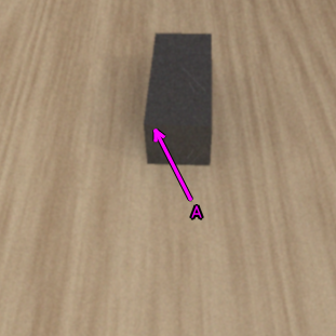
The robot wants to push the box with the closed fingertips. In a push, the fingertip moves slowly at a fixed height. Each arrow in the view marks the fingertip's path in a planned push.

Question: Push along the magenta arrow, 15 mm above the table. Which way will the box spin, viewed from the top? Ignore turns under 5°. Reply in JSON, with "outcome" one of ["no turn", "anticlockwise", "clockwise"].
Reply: {"outcome": "clockwise"}

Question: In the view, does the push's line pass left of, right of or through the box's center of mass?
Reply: Left of it

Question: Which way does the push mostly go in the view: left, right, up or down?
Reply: up

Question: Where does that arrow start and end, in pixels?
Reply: From (190, 199) to (155, 130)
